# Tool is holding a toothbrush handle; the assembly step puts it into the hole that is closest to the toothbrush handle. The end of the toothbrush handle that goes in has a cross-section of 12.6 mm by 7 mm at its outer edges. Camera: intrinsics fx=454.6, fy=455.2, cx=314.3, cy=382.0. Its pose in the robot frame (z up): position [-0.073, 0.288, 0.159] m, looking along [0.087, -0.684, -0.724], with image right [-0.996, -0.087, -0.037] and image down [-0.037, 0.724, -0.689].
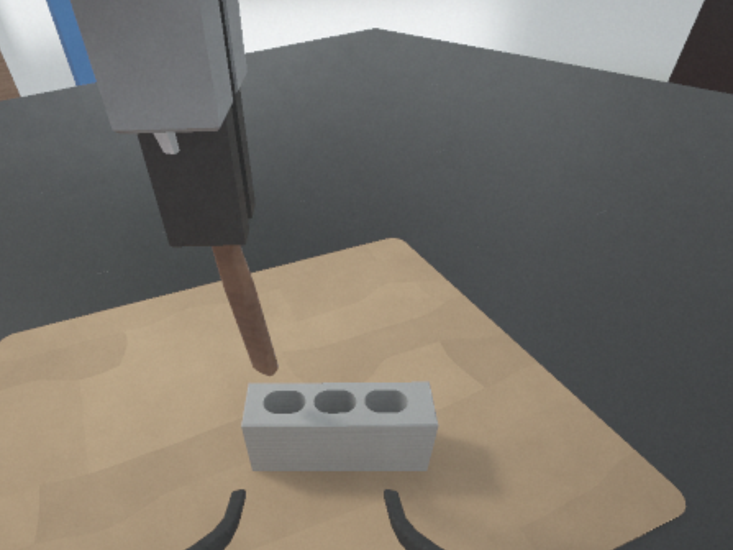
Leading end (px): (267, 371)
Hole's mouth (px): (284, 401)
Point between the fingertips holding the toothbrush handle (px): (215, 225)
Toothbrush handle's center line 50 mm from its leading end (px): (238, 284)
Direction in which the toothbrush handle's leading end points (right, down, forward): [0.12, 0.60, 0.79]
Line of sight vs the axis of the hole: 42°
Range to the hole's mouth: 21.6 cm
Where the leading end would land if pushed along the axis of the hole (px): (272, 401)
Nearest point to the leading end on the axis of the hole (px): (280, 371)
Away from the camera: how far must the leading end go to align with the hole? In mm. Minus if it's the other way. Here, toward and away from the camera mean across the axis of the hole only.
-1
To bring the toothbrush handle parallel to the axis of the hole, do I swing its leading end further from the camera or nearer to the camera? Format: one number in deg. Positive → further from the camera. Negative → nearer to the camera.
-6
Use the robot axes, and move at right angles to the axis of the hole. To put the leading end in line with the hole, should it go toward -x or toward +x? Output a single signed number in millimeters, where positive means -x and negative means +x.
6
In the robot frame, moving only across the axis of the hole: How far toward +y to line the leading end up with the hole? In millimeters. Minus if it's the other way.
0
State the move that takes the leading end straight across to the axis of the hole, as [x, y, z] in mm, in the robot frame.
[-5.9, -0.3, 0.0]
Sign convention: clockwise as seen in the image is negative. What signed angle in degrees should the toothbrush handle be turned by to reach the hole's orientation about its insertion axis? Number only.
28
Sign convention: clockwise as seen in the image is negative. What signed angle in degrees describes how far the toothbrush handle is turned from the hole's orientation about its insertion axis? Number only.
-28
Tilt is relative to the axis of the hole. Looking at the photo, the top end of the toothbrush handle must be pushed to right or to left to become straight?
right
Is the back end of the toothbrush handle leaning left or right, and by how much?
Left, 6°
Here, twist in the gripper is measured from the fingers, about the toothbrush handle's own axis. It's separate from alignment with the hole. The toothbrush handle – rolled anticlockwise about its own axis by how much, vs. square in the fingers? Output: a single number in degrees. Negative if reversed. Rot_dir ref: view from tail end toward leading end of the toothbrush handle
-28
